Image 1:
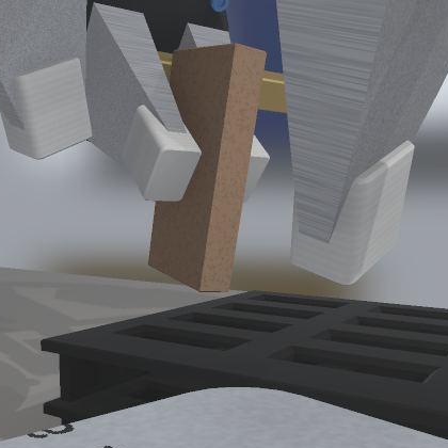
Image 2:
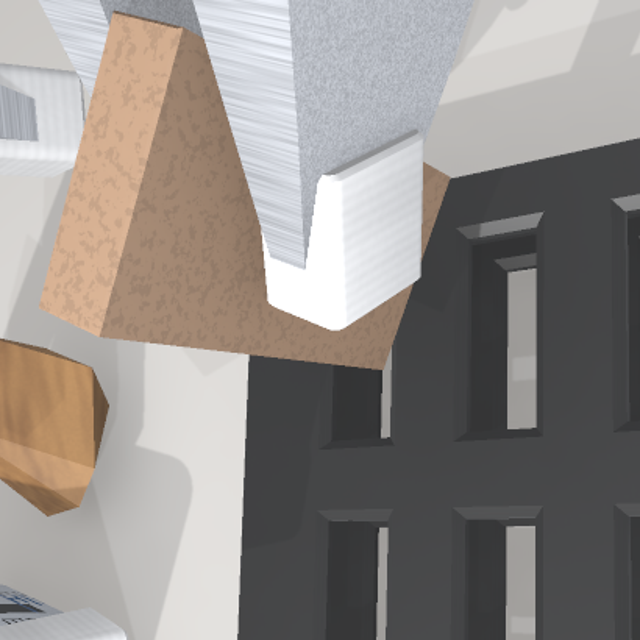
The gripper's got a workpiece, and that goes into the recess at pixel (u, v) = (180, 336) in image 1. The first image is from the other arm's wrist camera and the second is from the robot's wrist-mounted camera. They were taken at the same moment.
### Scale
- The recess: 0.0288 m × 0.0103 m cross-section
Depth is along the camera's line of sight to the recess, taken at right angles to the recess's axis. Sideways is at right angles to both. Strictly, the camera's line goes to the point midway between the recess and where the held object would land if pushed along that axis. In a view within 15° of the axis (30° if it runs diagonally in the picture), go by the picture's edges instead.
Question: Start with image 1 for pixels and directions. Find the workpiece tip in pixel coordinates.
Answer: (186, 278)

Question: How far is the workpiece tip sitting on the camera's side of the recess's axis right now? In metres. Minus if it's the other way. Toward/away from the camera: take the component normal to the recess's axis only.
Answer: -0.014

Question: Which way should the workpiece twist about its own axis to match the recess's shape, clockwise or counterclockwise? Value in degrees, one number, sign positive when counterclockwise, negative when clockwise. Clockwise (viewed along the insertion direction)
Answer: +25

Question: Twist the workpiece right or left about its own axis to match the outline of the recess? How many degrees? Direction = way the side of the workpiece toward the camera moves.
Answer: right, 25°

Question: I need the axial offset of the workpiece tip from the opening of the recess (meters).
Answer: 0.012 m

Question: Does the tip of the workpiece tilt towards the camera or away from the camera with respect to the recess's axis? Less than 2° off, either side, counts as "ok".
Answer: away

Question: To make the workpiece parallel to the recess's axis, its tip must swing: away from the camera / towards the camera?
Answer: towards

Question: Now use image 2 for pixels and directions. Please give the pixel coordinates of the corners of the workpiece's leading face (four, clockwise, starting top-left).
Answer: (399, 162), (451, 177), (384, 370), (336, 350)

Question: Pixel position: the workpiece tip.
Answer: (391, 267)

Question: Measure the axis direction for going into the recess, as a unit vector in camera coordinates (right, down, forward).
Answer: [0.51, 0.12, 0.85]

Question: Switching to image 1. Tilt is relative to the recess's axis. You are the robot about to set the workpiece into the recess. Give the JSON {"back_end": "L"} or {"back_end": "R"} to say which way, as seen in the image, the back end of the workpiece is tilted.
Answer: {"back_end": "R"}

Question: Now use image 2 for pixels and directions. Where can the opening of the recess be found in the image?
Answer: (358, 345)

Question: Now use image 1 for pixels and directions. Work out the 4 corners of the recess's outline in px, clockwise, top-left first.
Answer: (119, 332), (145, 325), (244, 340), (222, 348)

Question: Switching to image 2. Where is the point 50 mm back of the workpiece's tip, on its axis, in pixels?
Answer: (135, 185)

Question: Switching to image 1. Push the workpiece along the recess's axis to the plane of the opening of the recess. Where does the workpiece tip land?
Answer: (185, 325)

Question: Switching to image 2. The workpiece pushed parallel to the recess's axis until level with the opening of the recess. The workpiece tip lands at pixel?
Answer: (429, 292)

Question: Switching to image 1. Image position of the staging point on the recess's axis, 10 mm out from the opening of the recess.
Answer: (181, 294)

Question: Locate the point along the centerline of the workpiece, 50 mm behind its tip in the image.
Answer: (214, 68)

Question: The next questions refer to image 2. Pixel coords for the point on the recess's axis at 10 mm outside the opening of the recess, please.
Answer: (324, 329)

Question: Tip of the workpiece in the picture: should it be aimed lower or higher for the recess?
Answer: lower

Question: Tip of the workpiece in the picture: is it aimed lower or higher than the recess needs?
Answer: higher
